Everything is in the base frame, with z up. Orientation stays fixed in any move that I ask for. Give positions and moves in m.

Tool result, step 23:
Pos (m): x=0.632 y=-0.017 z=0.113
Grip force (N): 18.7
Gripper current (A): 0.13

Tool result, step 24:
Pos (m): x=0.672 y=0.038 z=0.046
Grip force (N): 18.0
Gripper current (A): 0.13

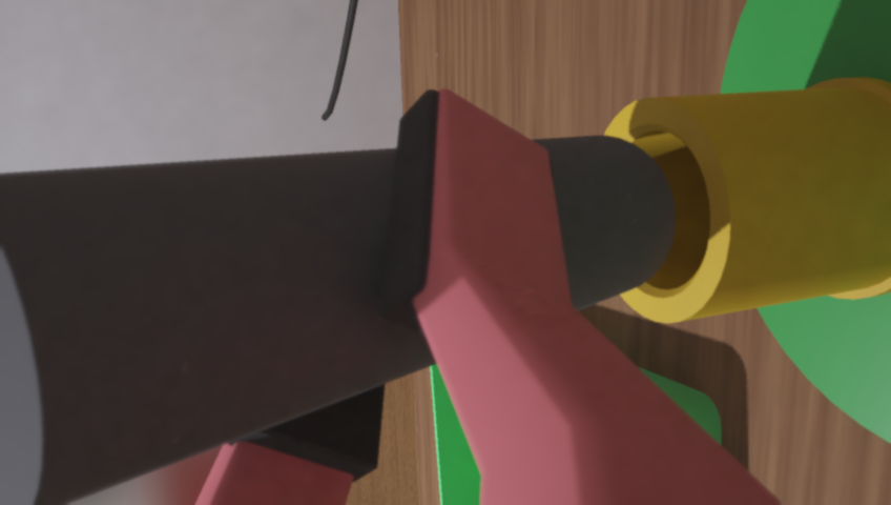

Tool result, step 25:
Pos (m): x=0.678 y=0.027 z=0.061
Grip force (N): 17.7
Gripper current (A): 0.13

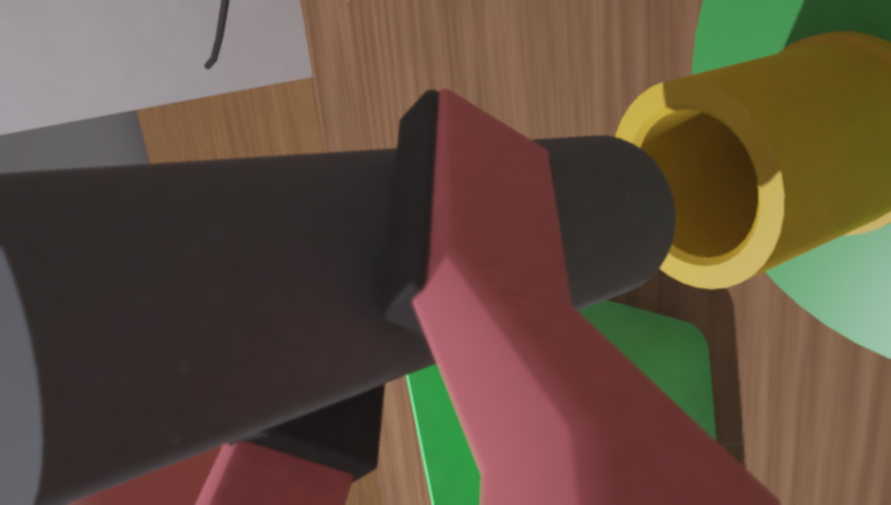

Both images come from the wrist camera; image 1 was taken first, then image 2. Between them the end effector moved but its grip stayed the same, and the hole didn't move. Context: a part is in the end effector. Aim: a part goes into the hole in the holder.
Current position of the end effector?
x=0.678 y=0.027 z=0.061
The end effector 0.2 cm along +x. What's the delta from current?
x=0.002 y=0.000 z=0.000
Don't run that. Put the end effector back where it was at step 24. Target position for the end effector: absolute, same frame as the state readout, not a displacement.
x=0.672 y=0.038 z=0.046
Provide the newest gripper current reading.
0.13 A
